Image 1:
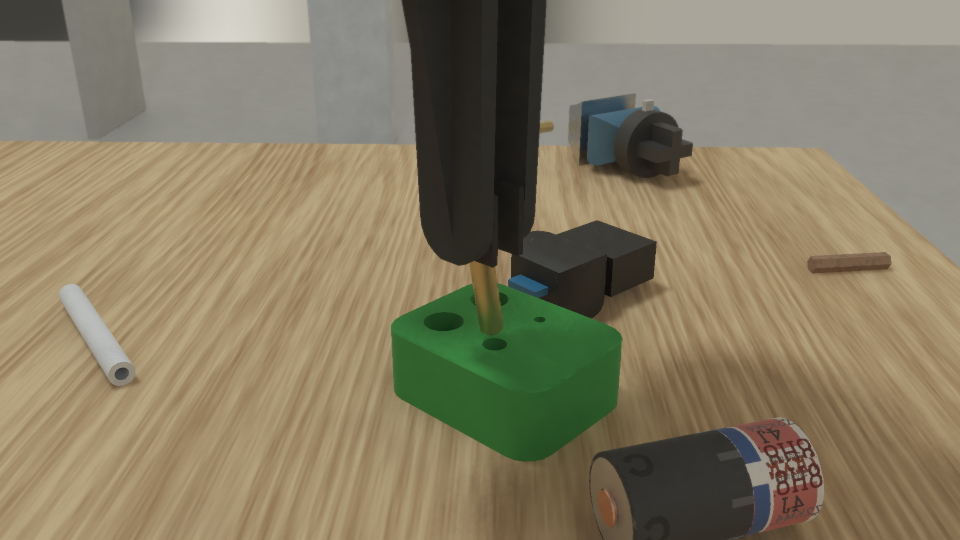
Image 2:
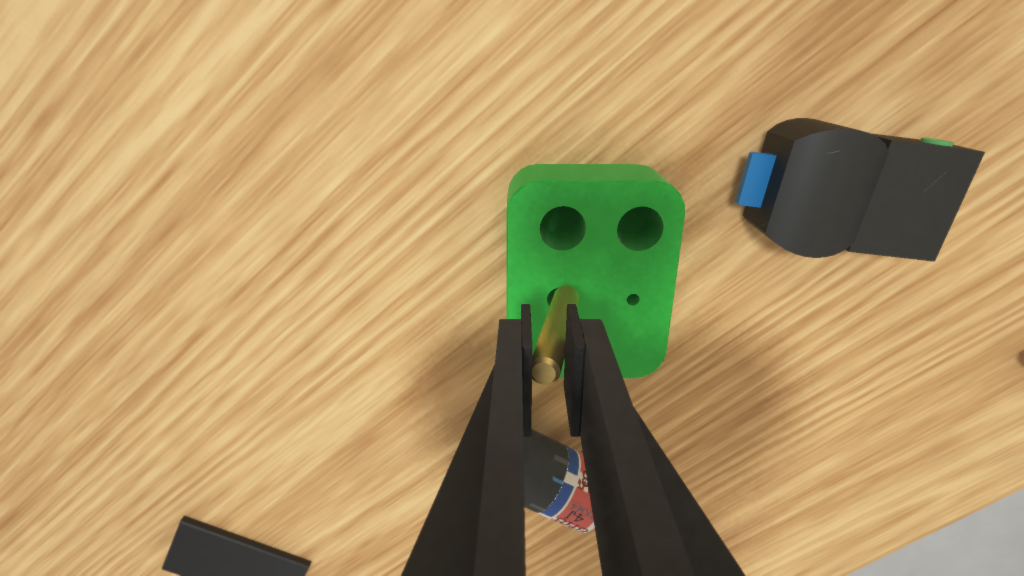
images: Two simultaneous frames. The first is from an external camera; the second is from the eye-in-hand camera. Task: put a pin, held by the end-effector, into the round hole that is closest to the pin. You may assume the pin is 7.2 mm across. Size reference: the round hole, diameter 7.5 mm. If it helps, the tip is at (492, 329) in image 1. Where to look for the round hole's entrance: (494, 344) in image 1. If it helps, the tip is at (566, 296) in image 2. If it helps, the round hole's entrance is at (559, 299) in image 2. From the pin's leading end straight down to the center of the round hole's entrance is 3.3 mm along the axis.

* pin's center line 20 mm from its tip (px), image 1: (483, 274)
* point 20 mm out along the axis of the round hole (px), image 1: (495, 283)
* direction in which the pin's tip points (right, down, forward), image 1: [0.13, 0.83, 0.54]
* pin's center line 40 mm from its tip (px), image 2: (544, 369)
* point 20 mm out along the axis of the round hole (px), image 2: (565, 331)
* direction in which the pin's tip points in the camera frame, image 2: [0.20, -0.42, 0.88]
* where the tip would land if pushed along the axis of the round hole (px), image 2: (565, 291)
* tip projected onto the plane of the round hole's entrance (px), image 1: (492, 339)
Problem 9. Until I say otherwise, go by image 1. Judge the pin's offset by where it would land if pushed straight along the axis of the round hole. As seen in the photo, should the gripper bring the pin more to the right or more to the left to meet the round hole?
It should bring it more to the right.
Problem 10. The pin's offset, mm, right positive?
-0.8 mm
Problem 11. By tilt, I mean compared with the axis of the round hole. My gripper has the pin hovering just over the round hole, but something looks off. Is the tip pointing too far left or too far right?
Too far right.
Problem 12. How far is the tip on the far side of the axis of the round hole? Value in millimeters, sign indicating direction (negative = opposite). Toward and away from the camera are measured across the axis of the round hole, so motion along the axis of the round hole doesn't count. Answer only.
+2.9
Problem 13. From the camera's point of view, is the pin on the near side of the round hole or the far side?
The far side.
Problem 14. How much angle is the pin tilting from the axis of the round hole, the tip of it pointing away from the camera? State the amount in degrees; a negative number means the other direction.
+9.2
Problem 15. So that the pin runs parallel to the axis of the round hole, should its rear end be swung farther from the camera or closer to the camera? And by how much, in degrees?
farther, 9.2°
